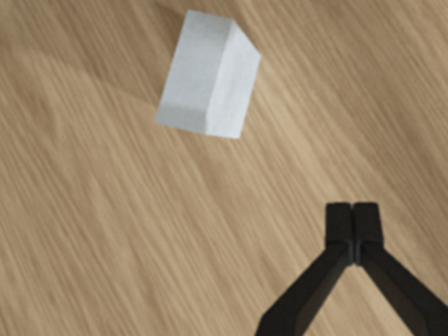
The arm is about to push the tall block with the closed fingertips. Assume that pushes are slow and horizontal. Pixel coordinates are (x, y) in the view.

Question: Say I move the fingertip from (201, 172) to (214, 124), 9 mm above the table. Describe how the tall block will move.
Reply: It slides along with almost no turn.
